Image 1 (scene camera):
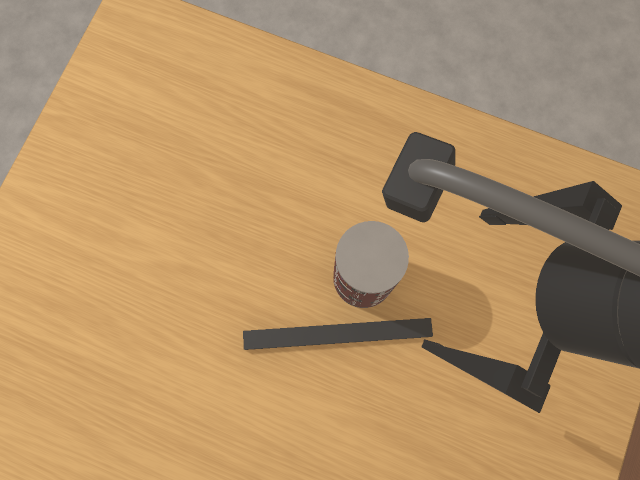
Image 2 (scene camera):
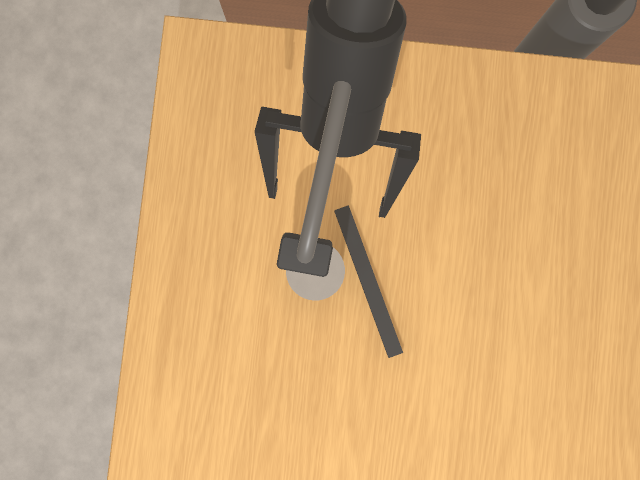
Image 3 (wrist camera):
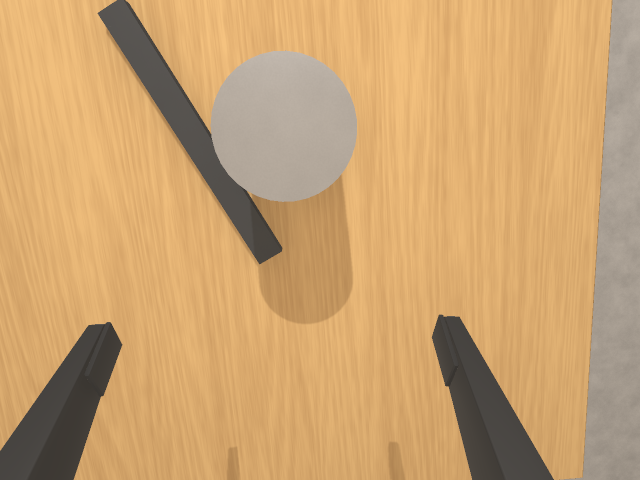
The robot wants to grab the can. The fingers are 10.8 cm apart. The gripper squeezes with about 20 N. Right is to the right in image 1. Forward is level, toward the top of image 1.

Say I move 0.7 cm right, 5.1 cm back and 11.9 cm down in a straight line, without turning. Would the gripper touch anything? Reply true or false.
false
